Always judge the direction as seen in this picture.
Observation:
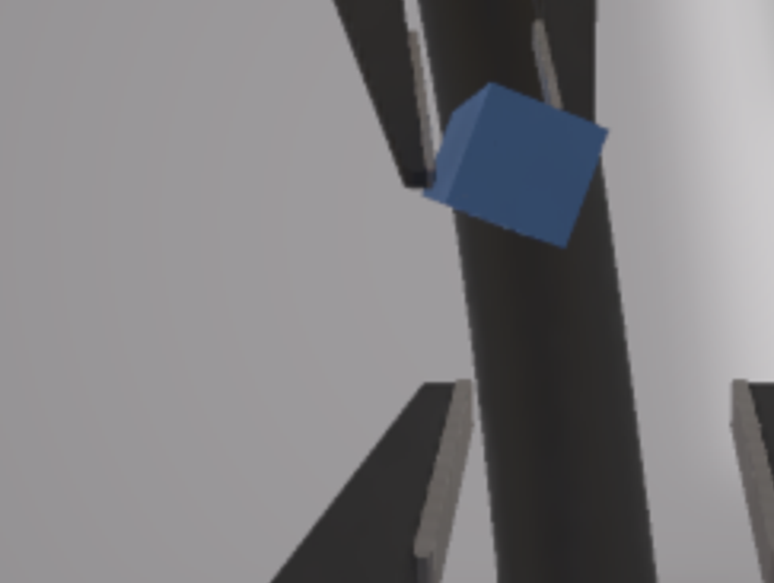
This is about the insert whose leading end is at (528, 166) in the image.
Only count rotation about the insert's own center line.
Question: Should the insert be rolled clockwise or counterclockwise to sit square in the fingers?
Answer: Counterclockwise

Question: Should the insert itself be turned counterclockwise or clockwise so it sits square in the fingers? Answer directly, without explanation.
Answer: Counterclockwise
